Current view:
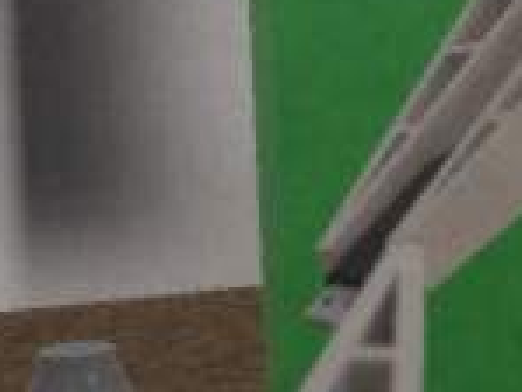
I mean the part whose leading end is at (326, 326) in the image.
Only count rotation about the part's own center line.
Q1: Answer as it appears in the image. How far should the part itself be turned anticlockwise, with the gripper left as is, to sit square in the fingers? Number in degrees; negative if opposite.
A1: 16.6

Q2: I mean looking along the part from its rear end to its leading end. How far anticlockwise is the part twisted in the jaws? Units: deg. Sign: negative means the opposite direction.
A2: 16.6

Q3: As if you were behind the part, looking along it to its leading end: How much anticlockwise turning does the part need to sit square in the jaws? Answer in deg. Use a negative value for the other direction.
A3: -16.6

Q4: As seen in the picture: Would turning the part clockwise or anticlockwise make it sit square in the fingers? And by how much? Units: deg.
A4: Anticlockwise, 16.6°
